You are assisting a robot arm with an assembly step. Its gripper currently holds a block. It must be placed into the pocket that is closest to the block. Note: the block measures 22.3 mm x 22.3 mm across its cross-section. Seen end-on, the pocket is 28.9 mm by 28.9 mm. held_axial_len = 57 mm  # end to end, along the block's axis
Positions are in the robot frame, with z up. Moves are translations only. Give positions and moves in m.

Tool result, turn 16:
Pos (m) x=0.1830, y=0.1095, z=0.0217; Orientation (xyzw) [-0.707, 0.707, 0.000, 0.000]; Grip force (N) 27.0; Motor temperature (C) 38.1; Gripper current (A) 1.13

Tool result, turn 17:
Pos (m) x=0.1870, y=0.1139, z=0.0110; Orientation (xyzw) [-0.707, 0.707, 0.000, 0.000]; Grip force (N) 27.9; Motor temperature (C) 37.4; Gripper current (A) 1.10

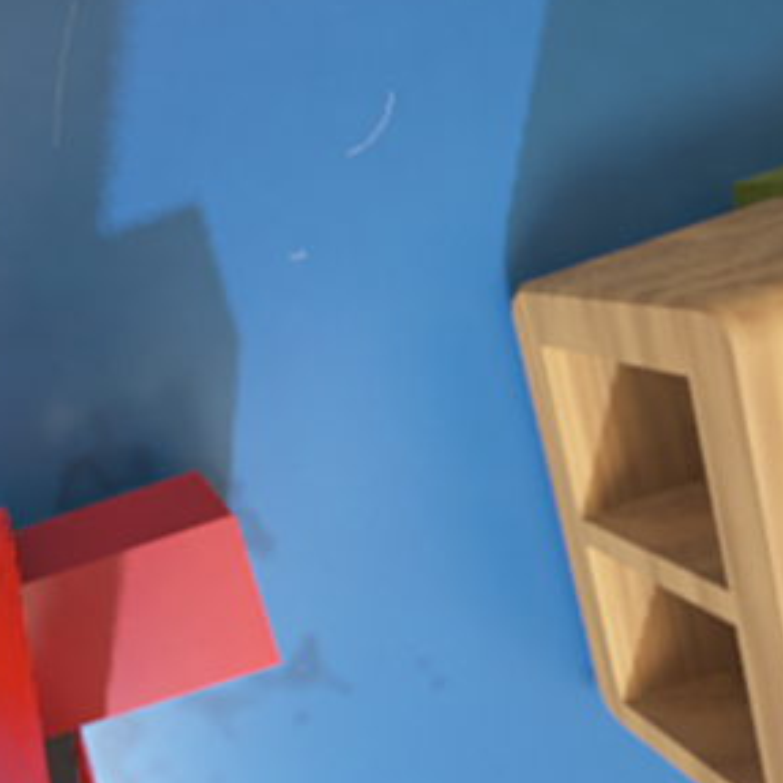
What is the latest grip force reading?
27.9 N

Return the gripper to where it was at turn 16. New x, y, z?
x=0.1830, y=0.1095, z=0.0217
